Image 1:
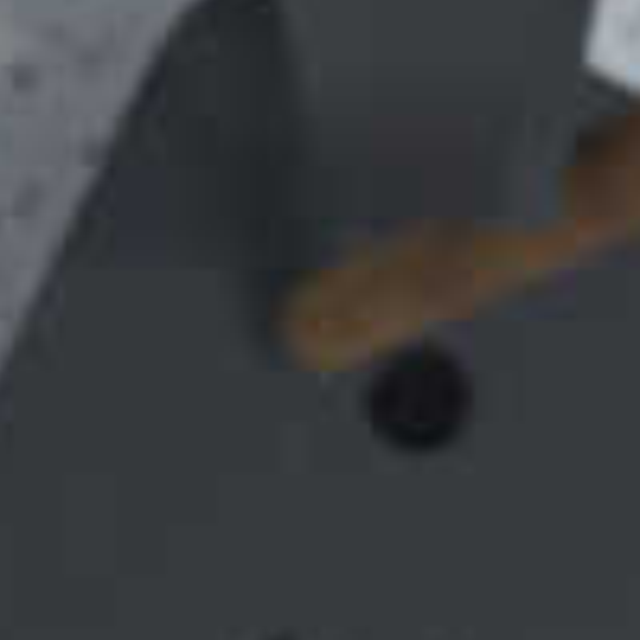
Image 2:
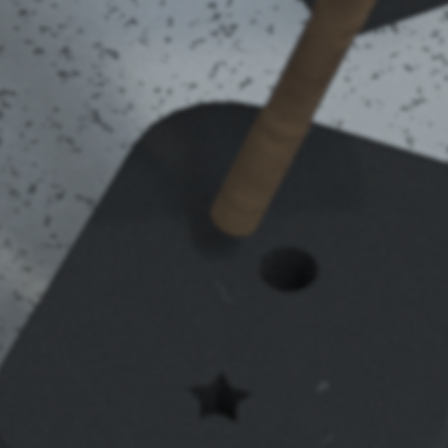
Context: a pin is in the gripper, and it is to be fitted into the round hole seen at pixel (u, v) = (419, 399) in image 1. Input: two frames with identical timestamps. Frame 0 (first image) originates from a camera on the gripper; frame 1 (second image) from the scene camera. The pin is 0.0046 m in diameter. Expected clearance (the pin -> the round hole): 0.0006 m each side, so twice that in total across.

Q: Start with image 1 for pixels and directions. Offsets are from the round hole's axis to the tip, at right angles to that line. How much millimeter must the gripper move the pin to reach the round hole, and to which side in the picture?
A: 5.2 mm to the right
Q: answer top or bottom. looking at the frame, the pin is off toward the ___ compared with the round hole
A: top
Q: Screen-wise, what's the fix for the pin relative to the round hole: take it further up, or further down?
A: Take it further down on the screen.
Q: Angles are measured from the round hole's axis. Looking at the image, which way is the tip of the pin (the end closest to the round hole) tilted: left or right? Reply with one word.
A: left
